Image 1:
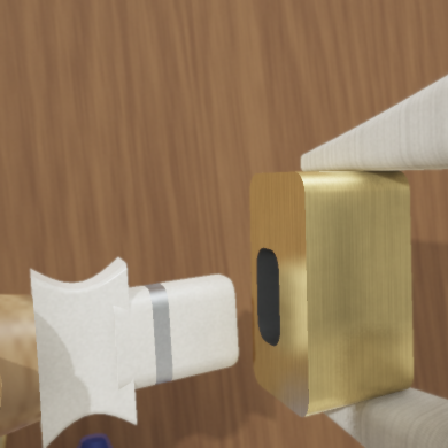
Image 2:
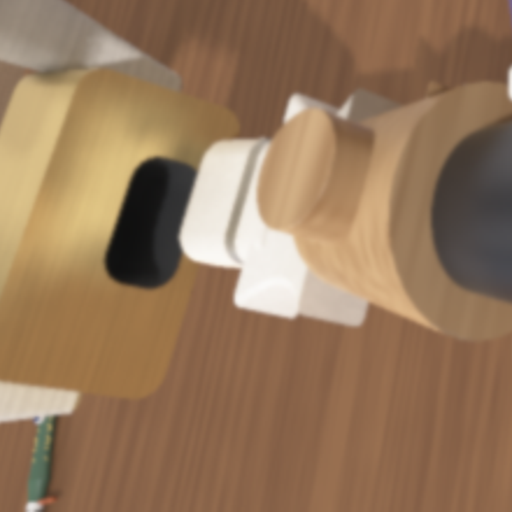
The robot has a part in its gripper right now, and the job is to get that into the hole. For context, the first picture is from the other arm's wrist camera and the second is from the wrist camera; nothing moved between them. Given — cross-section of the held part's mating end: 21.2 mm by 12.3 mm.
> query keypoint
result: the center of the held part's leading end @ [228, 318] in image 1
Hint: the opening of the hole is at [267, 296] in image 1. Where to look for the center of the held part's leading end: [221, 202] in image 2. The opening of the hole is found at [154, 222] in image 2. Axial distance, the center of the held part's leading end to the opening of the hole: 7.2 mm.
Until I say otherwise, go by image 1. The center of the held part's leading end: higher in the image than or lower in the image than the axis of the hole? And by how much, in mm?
lower, 4 mm
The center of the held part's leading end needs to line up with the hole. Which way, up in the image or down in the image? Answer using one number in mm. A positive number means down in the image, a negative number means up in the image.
-4
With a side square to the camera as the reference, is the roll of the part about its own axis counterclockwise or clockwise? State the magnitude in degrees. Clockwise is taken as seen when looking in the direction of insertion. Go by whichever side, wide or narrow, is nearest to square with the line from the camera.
clockwise, 15 deg
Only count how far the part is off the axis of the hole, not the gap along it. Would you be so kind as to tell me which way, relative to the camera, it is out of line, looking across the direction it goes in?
Away from the camera
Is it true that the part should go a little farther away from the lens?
No
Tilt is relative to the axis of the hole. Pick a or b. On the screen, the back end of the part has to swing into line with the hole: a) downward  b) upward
b
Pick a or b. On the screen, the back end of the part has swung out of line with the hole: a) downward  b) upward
a
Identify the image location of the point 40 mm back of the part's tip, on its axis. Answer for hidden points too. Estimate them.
[38, 355]
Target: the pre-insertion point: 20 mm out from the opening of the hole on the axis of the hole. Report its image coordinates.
[182, 307]
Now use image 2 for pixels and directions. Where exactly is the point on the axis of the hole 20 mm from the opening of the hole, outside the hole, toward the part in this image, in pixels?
[210, 230]
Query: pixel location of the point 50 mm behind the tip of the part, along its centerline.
[397, 206]
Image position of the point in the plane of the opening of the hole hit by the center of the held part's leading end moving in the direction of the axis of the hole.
[201, 200]
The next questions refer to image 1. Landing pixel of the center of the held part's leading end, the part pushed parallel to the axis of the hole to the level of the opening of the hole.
[256, 314]
